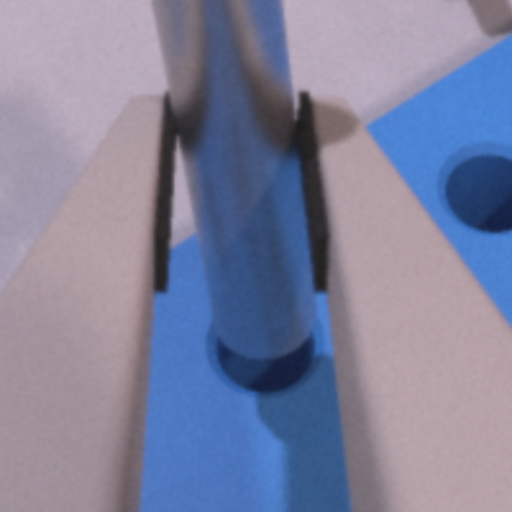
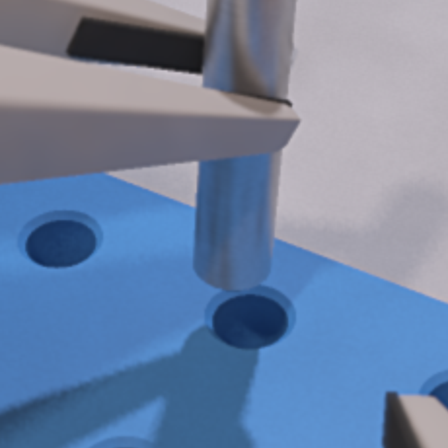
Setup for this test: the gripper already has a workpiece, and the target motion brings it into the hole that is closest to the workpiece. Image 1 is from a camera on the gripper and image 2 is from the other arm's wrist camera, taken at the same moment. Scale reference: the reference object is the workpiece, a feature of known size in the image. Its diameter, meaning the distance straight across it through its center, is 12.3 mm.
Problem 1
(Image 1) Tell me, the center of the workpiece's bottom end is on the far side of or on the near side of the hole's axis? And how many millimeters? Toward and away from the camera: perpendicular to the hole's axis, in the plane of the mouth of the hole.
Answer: Near side, 3.6 mm
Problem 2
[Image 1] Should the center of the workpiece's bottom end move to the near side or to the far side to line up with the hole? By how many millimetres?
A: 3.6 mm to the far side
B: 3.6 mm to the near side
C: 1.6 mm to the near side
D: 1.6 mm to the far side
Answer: A
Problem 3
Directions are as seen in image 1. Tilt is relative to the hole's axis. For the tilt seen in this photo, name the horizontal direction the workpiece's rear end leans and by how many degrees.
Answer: Left, 2°
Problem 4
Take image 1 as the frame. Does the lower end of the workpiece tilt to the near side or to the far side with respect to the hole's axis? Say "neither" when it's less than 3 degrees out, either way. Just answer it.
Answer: Near side
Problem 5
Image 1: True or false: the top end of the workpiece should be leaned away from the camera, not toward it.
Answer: False
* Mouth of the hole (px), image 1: x=265, y=341
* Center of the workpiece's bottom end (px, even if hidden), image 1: x=266, y=318
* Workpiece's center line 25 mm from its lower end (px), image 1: x=245, y=184
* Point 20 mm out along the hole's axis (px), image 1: x=256, y=258
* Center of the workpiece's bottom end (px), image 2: x=231, y=270
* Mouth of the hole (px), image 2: x=250, y=315
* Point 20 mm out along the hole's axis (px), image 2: x=249, y=224
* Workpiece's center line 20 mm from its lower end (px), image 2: x=239, y=166
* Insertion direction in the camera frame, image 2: [0.05, 0.75, 0.66]
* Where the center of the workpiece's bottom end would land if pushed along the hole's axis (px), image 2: x=232, y=325
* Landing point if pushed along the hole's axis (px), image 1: x=271, y=367
